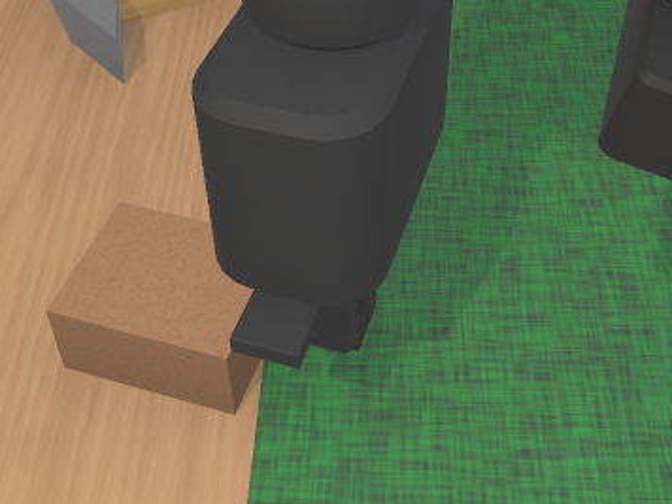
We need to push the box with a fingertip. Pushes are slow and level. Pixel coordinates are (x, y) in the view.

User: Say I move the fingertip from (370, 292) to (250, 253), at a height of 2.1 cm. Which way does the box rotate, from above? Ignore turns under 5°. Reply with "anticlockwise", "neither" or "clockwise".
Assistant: anticlockwise
